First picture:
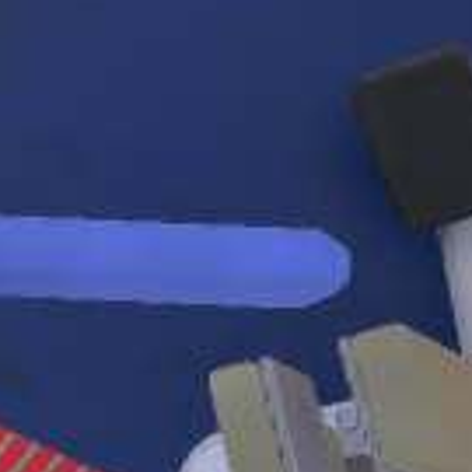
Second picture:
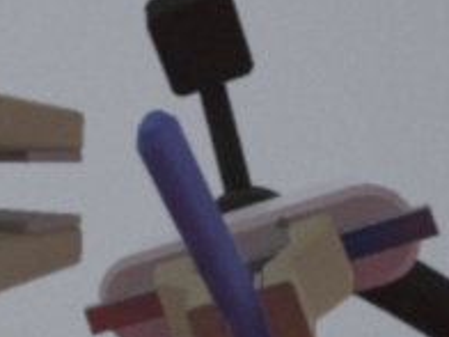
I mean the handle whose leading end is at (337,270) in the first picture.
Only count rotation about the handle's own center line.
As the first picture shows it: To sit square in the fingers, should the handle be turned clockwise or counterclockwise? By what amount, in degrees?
Clockwise, 27 degrees
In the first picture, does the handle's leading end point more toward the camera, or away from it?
Away
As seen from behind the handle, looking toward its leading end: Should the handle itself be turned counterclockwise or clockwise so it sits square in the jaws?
Clockwise
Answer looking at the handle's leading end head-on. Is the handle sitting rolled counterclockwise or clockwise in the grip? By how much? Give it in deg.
Clockwise, 27 degrees
